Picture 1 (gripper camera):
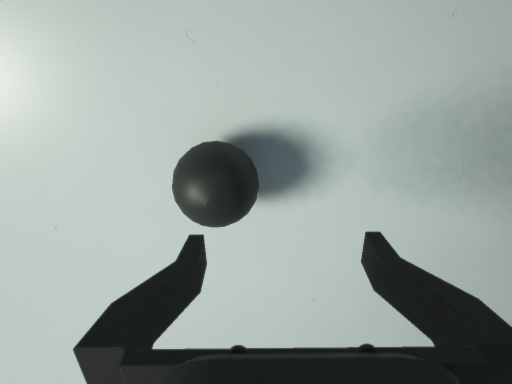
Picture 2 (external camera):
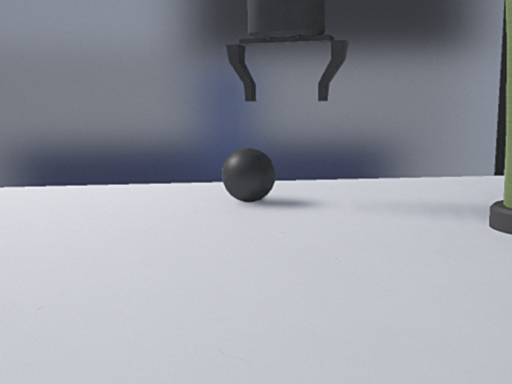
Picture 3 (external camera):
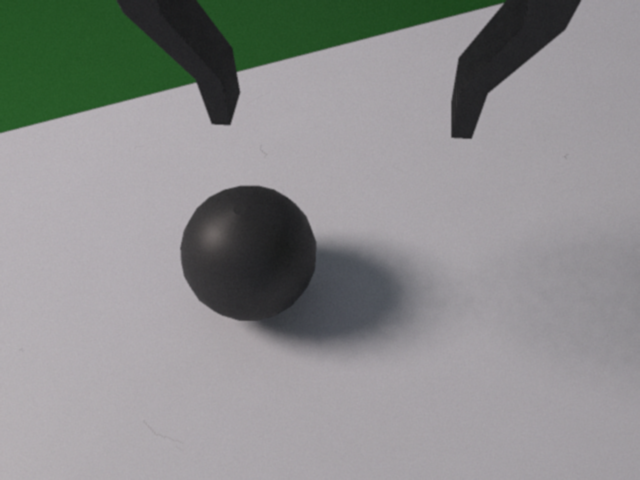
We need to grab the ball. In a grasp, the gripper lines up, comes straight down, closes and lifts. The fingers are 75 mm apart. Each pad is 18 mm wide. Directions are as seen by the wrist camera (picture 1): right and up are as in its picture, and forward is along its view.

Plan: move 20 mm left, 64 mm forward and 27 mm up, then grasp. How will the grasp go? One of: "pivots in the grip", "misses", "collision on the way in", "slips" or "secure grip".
collision on the way in

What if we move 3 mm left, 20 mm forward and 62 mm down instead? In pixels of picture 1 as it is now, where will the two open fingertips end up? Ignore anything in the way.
[206, 357] and [345, 356]

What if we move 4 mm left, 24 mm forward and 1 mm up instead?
[204, 239] and [341, 237]

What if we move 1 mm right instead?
[208, 249] and [366, 247]

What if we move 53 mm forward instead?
[218, 234] and [335, 233]

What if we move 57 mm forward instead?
[219, 234] and [333, 232]

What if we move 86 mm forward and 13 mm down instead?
[223, 246] and [324, 244]

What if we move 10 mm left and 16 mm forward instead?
[190, 244] and [333, 242]

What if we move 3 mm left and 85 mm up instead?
[200, 71] and [357, 67]
